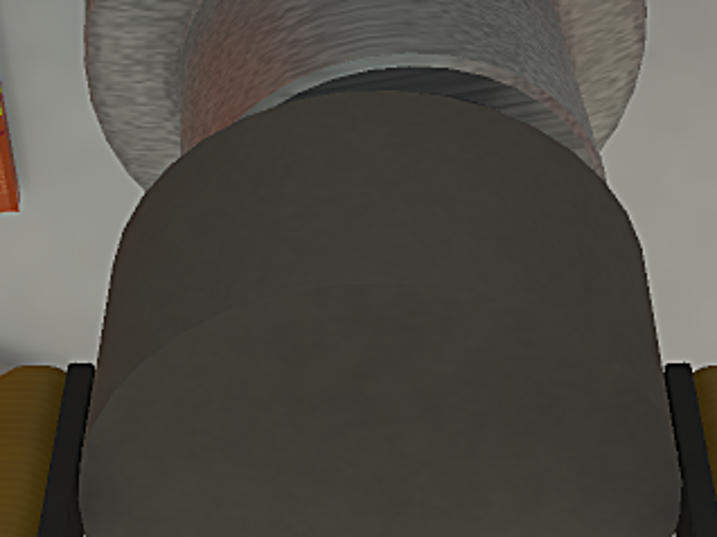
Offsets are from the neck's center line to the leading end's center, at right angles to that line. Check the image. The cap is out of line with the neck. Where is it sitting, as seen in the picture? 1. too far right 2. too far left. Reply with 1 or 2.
2

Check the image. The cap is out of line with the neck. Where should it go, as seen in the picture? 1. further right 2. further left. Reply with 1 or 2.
1

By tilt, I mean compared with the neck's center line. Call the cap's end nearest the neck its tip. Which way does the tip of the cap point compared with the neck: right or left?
Right
